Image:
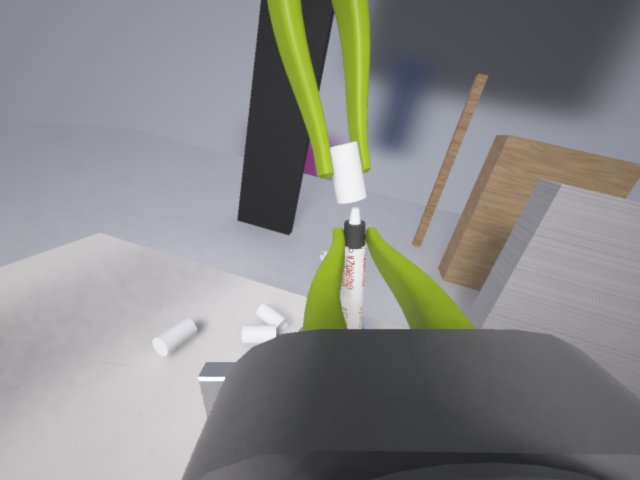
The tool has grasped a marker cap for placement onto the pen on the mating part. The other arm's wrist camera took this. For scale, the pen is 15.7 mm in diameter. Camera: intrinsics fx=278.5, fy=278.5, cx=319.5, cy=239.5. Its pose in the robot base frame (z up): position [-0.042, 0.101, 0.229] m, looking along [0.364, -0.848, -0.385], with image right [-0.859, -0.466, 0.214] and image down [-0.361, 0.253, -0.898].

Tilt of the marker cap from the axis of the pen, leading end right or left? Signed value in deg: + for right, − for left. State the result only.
12.4

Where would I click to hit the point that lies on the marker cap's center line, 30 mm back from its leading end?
(342, 152)

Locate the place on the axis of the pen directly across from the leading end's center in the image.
(355, 200)

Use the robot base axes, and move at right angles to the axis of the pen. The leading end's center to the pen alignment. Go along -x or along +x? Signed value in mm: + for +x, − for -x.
-3

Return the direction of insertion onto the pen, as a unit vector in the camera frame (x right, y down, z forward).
[0.02, 0.91, 0.41]

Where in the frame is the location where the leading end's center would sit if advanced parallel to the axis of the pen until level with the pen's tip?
(351, 206)

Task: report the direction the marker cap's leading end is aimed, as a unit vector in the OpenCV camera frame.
[0.22, 0.92, 0.33]

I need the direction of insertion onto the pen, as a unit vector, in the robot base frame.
[-0.19, -0.13, -0.97]

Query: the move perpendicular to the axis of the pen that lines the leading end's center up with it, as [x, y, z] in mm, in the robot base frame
[-3.5, 2.1, 0.4]

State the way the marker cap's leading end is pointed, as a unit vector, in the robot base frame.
[-0.40, -0.15, -0.90]

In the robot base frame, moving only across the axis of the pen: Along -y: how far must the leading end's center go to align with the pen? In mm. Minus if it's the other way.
-2

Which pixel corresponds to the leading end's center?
(351, 199)

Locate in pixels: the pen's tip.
(355, 208)

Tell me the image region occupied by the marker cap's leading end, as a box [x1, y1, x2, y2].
[337, 195, 366, 203]

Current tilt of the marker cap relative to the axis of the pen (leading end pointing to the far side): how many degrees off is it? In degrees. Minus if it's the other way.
-3.3
